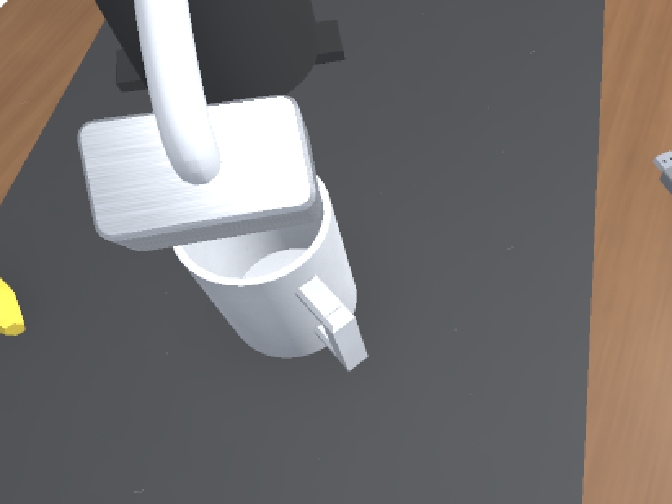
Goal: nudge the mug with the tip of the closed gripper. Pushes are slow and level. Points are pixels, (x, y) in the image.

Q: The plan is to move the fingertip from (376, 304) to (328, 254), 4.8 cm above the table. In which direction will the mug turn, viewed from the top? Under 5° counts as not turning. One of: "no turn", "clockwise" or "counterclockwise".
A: counterclockwise
